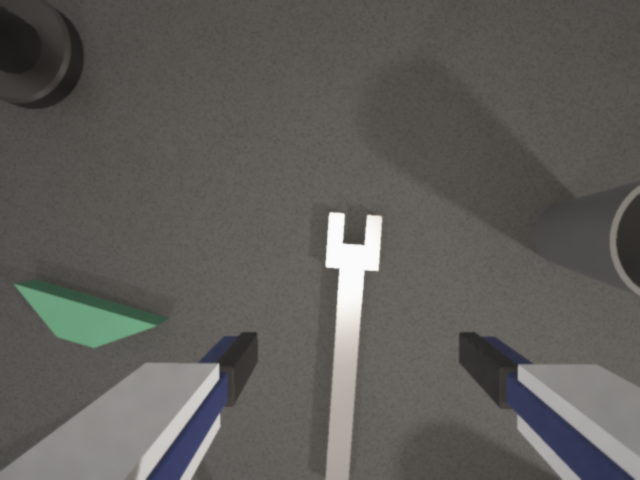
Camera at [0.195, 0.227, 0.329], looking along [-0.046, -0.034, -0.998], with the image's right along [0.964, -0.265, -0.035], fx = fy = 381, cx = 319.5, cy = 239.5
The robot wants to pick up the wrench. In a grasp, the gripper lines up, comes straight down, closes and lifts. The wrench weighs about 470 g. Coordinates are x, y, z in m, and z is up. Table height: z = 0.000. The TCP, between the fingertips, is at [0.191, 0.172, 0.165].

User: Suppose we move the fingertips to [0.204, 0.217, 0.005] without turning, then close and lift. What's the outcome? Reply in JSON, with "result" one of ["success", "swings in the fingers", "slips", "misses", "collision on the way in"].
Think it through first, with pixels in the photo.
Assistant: Open fingertips: [295, 232] and [397, 231]
Their height above the table: 0.005 m
Way in: clear.
The fingers overlap it by 0.007 m from their tips.
Width at the pads: 0.043 m
Once gripped, the pads press on it head-on.
Weight: about 470 g
Center of mass: [346, 338], 0.092 m horizontally from the middle of where it's gripped
That's more twist than the pads can resist.
Answer: {"result": "swings in the fingers"}

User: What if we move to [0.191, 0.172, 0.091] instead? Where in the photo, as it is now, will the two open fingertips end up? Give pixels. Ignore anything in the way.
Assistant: [281, 309] and [419, 309]

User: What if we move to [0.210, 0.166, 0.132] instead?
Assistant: [307, 329] and [476, 329]

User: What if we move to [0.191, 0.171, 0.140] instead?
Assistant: [267, 333] and [442, 333]

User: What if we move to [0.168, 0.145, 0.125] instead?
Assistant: [246, 381] and [405, 382]

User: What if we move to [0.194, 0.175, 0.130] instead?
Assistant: [275, 319] and [440, 319]

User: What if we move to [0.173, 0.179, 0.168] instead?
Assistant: [213, 344] and [415, 344]

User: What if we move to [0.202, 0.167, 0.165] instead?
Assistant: [285, 352] and [486, 352]

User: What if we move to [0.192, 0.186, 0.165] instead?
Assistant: [251, 315] and [452, 315]
